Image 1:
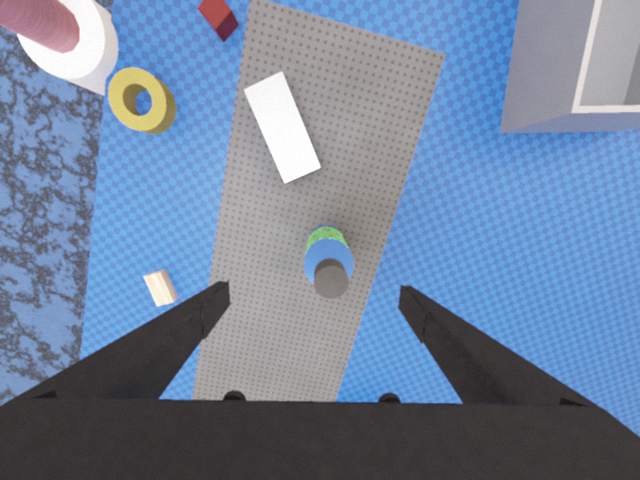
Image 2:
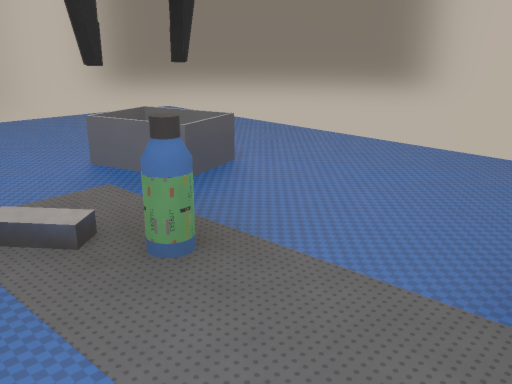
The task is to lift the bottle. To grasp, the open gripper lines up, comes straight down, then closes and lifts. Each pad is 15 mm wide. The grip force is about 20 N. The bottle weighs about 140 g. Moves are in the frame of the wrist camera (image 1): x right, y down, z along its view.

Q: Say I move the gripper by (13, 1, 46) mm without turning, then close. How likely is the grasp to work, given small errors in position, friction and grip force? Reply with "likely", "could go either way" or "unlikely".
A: could go either way

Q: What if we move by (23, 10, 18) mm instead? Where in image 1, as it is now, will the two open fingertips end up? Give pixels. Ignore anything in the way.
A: (275, 302) and (424, 305)

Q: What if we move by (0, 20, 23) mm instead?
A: (243, 314) and (387, 317)

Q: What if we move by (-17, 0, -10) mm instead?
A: (192, 296) and (375, 300)

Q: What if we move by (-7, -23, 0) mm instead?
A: (217, 252) and (386, 256)

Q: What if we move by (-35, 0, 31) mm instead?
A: (198, 283) and (336, 286)

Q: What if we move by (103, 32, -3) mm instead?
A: (407, 349) and (578, 352)

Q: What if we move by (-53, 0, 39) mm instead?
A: (179, 280) and (312, 283)

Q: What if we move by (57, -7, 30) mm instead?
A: (326, 273) and (464, 276)
